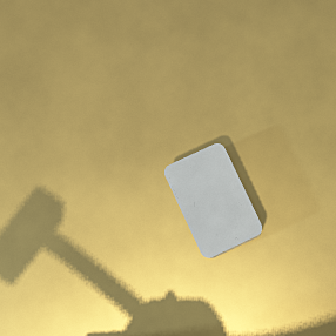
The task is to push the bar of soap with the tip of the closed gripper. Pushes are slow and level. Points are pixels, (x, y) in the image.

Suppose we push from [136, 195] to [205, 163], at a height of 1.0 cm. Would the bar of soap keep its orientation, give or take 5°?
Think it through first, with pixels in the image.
In the image, it goes mostly right.
The center of mass is at [214, 201].
The push's line passes above the center of mass.
Pushing right, above the center of mass, turns it clockwise.
Answer: No.
